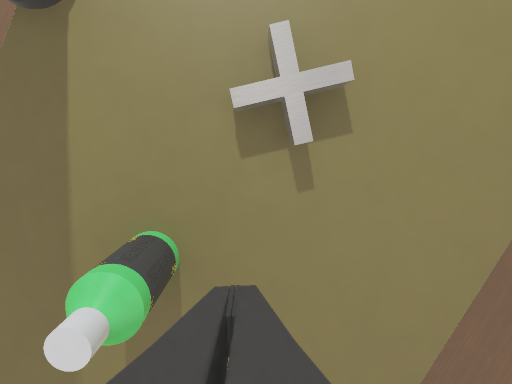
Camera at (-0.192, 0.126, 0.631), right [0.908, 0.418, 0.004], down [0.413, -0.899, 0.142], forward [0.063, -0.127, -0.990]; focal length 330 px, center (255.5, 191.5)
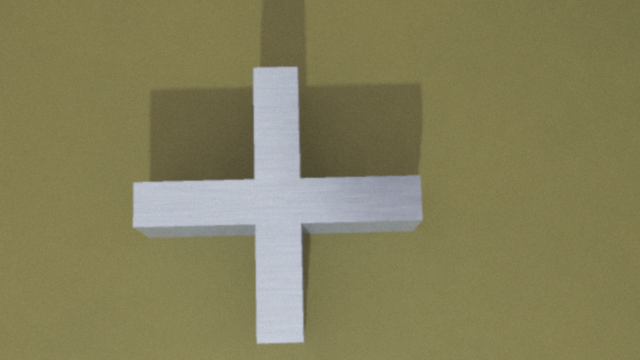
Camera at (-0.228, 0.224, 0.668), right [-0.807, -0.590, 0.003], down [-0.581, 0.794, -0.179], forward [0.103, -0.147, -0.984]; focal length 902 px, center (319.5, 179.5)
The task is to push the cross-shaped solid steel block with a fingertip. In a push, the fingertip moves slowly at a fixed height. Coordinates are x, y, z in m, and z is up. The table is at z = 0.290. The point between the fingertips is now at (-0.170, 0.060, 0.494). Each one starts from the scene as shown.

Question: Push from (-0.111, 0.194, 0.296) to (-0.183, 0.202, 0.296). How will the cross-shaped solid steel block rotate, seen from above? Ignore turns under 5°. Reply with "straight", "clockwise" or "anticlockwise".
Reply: anticlockwise

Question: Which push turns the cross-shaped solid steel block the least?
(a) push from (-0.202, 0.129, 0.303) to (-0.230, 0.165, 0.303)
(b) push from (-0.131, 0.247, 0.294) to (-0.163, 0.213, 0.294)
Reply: (b)

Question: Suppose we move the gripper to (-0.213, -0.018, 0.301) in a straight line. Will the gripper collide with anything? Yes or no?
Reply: Yes
